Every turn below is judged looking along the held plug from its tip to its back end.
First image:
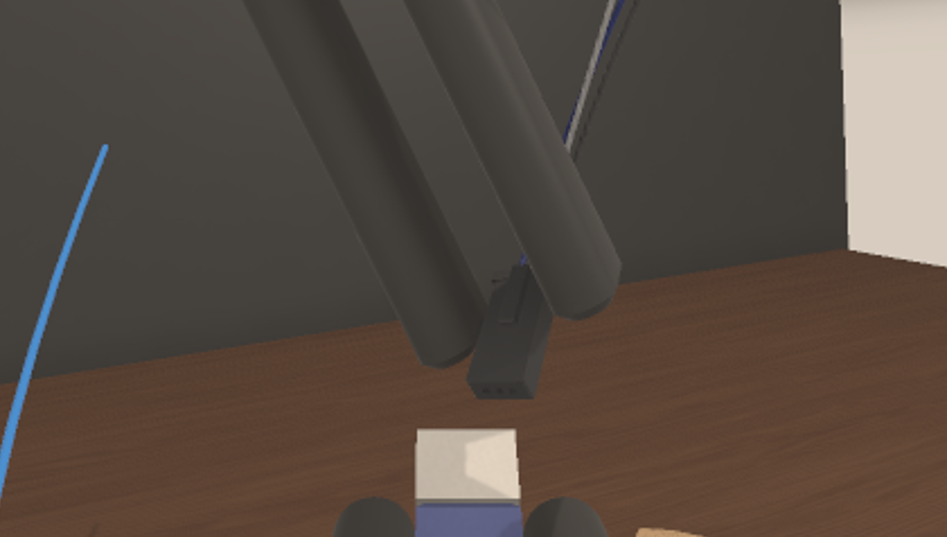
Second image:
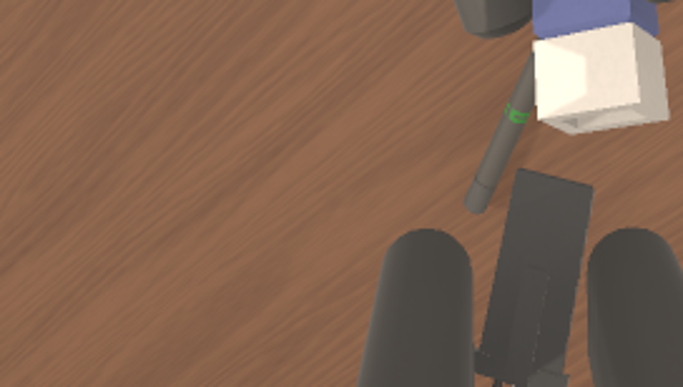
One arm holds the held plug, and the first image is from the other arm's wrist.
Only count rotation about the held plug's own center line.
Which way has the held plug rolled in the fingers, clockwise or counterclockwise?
Clockwise
